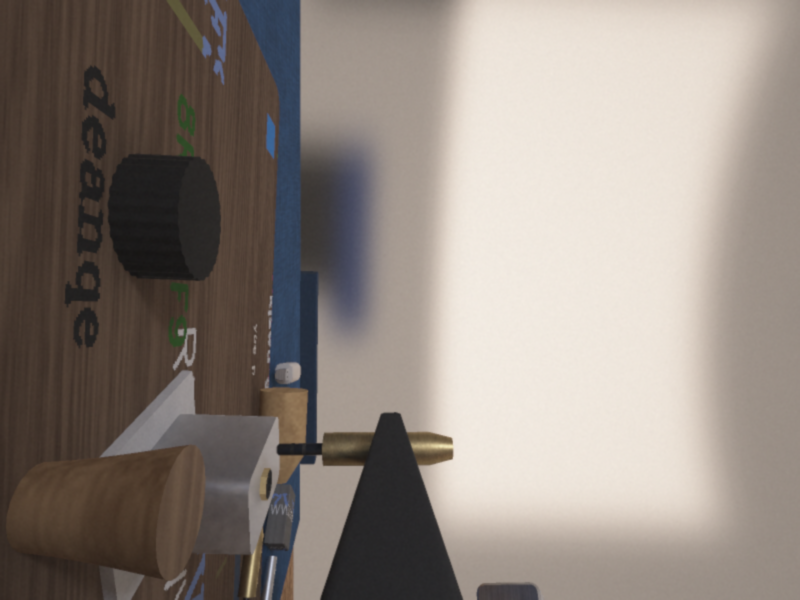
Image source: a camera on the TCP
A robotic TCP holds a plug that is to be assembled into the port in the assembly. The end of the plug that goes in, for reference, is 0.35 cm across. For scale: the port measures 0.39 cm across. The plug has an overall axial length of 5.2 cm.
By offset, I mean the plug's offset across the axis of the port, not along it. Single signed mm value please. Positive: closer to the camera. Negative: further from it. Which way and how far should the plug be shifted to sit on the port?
-13
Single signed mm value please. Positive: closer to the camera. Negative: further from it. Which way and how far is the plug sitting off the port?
13
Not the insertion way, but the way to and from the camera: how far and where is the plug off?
13 mm too close to the camera
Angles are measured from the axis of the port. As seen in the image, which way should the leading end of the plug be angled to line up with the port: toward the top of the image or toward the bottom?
top
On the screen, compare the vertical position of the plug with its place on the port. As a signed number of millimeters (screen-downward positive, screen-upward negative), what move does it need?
+10 mm
